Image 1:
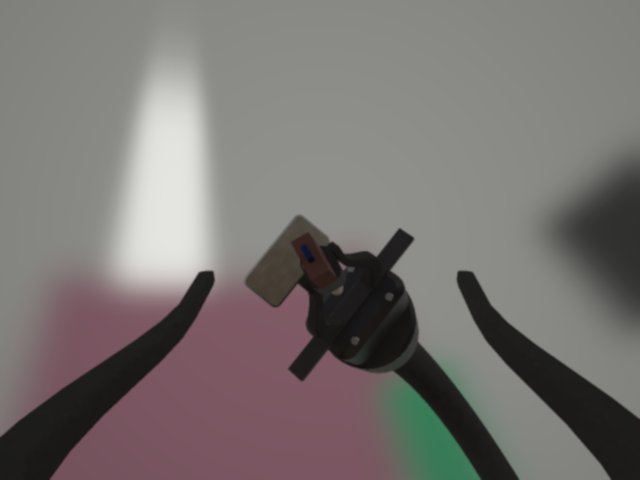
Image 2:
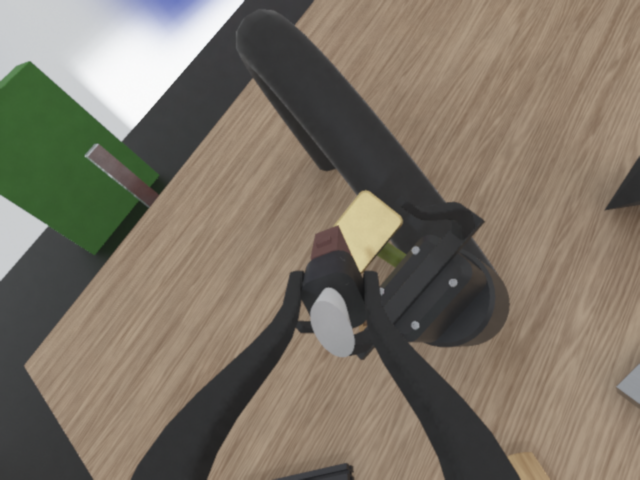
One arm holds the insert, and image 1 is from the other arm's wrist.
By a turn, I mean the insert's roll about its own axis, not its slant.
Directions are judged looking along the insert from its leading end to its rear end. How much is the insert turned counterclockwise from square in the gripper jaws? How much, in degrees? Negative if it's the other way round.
-22
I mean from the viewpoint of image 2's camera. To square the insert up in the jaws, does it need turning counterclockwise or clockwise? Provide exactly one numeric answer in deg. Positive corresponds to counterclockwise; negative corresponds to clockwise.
-22
